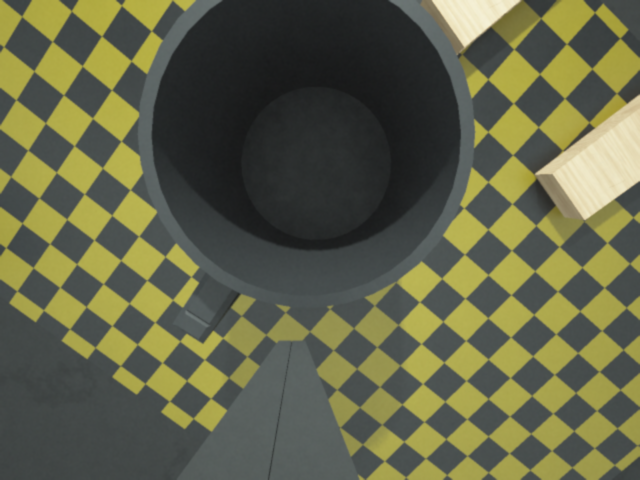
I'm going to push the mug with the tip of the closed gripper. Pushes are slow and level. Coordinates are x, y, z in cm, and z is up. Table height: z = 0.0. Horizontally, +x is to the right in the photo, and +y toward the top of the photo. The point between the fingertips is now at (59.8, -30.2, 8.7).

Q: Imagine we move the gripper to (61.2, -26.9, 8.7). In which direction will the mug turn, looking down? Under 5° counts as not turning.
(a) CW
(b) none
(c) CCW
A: c
